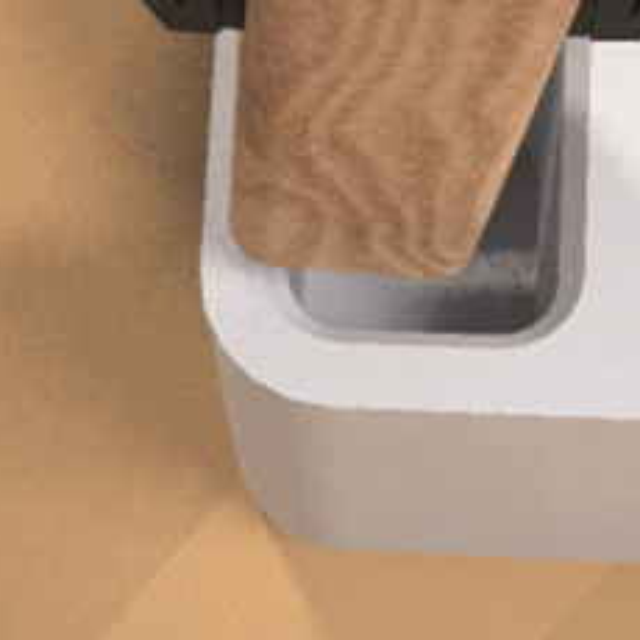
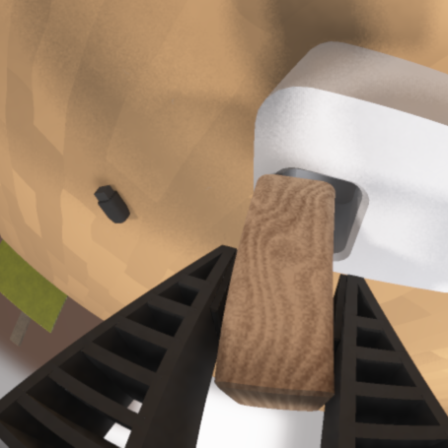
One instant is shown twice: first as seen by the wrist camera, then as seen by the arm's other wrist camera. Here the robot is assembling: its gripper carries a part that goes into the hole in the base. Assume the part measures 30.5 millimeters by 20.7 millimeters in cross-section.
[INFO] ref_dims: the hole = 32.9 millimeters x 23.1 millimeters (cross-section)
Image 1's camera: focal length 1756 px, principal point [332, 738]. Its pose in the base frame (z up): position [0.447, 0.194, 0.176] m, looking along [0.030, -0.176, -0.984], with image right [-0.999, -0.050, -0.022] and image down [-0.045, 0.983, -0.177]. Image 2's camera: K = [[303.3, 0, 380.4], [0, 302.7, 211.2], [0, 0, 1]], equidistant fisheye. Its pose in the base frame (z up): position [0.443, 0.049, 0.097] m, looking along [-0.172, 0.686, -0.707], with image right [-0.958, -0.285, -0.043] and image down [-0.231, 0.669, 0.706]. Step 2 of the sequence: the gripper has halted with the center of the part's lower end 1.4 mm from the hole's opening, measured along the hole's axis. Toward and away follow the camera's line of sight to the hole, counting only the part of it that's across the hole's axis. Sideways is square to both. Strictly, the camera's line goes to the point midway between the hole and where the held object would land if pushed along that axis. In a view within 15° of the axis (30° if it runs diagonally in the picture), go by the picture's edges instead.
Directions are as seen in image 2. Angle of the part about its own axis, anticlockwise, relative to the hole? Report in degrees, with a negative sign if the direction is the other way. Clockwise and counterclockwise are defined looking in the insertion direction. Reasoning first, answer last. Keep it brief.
Across its tip, its midline runs from [260, 211] to [325, 219]
Matched to the hole, that would run from [260, 211] to [325, 220]
So it's rolled about 1° anticlockwise
So: 1

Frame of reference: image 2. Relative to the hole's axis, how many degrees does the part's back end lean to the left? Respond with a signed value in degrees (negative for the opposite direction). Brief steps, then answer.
Tip at [293, 215]
50 mm back along its center line: [276, 399]
If it were straight, that would be at [244, 394]
The difference has a component of 32.2 px to the right
At about 4.96 px/mm, that's 32.2 / 4.96 = 6.5 mm
Its back end leans asin(6.5 / 50) = 7° that way, so its tip points to the left
So: -7

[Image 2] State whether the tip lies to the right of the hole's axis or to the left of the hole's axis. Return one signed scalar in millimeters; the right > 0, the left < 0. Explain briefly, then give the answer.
Tip at [293, 215], hole at [314, 221]
Gap along the axis ≈ 1.4 mm
Pushed straight in, it lands at [294, 212]
Its miss has a component of 21.9 px to the left
Scale that way ≈ 3.41 px/mm
Offset = 21.9 / 3.41 = 6.4 mm
So: -6.4

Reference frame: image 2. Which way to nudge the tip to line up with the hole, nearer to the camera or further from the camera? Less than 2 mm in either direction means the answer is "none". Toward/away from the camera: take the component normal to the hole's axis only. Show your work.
Image 2: tip at [293, 215], hole at [314, 221]
Image 1: tip at [356, 108], hole at [428, 141]
Let g be the gap along the axis, d the offset away from image 2's camera, and s the offset to the right in image 2
s ≈ -6.4 mm
In image 2 it looks -0.1 mm out along the axis: 0.75 g + 0.66 d + 0.03 s = -0.1
In image 1 it looks 2.3 mm out along the axis: 0.49 g - 0.87 d - 0.06 s = 2.3
Solving: g = 1.4 mm, d = -1.4 mm
So: none
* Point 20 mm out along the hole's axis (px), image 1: [437, 2]
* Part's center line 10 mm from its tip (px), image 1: [371, 42]
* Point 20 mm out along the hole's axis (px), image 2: [299, 279]
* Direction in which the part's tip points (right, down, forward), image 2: [-0.08, -0.73, 0.68]
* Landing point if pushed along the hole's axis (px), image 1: [356, 117]
